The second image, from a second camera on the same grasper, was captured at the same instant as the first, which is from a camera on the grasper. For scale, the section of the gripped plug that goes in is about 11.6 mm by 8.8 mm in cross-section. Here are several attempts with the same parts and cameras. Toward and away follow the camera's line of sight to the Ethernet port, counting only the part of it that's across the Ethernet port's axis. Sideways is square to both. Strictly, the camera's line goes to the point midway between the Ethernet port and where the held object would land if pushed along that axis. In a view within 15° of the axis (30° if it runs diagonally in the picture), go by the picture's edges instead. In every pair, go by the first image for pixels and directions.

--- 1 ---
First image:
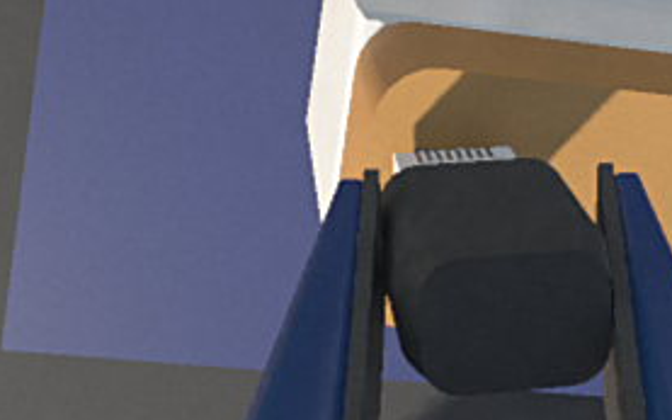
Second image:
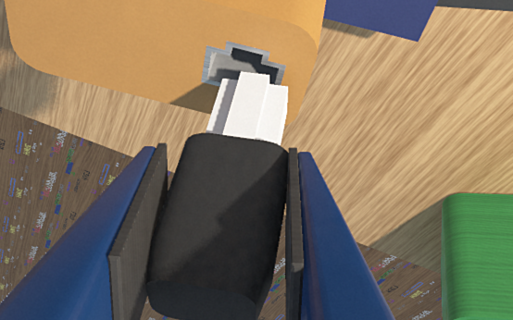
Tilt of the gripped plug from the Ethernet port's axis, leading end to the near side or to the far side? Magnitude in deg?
0.0 degrees
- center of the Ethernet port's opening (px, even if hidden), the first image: x=477, y=199

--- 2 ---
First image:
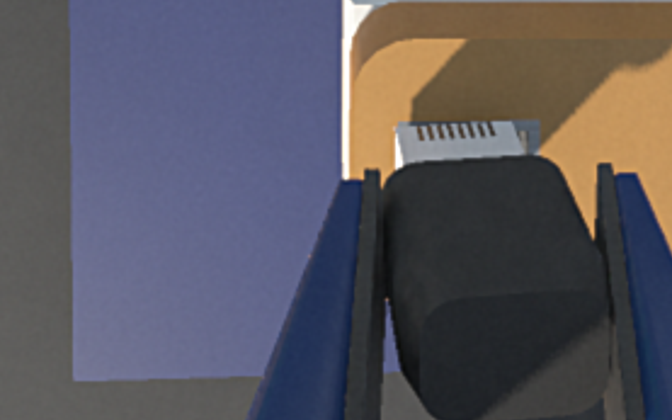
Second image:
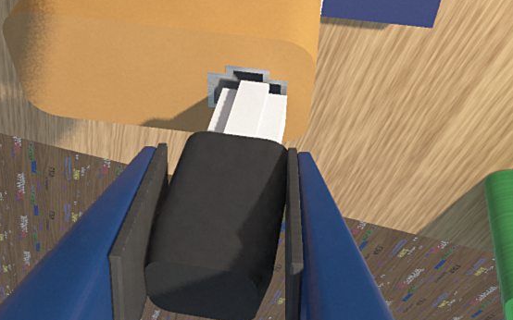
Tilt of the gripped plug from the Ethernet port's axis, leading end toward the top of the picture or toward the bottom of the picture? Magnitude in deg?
up, 9.6 degrees
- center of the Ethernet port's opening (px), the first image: x=468, y=166

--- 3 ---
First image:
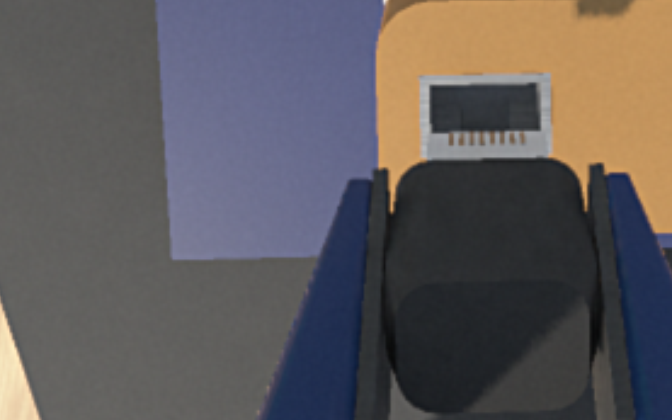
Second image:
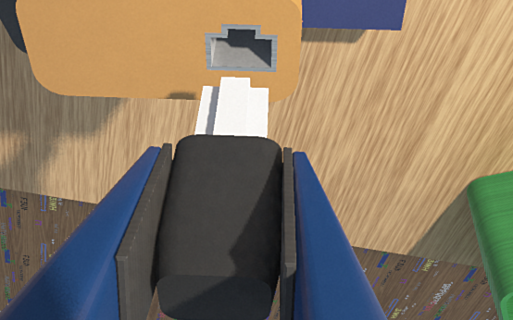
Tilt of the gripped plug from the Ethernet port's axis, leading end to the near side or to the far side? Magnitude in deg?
0.0 degrees
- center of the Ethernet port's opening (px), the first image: x=485, y=115

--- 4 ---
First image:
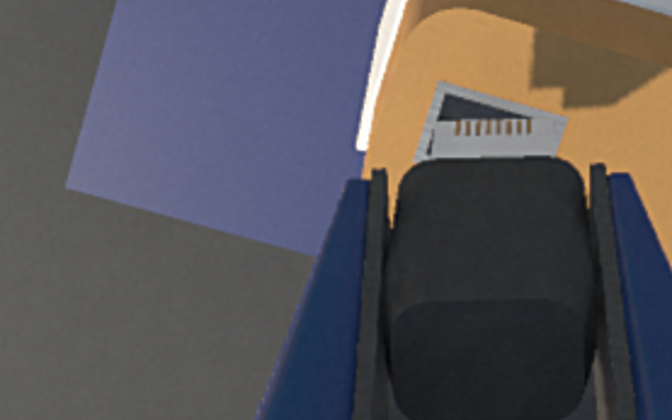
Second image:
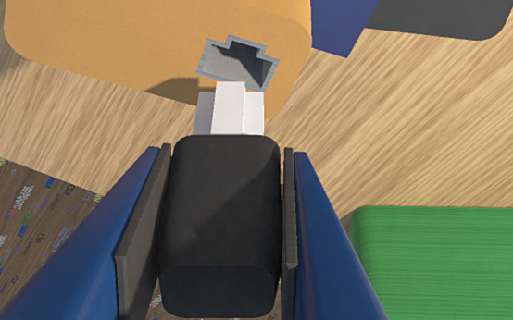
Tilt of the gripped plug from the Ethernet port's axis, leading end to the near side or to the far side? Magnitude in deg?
near side, 5.3 degrees
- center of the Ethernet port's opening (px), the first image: x=490, y=139
